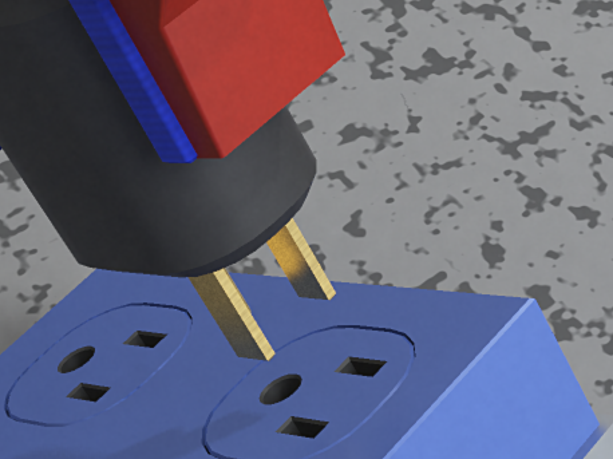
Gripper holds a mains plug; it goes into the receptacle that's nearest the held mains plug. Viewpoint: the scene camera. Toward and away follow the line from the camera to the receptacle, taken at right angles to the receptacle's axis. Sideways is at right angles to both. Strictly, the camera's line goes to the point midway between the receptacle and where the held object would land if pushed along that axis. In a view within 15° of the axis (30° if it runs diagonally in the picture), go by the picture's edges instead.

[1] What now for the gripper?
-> It's lined up and straight, so guide it straight in.
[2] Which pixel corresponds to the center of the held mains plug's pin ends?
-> (264, 324)
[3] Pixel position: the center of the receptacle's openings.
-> (307, 393)
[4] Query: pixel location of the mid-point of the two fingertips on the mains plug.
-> (142, 105)
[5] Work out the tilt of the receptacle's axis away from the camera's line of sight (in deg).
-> 62°
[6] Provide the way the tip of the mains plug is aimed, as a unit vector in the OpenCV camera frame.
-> [0.37, 0.76, 0.54]
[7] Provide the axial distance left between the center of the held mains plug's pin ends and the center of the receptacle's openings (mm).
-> 12 mm
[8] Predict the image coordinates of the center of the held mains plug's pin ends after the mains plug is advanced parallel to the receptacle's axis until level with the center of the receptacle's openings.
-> (306, 392)
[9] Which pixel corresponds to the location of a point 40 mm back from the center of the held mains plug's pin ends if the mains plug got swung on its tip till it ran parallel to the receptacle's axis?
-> (111, 74)
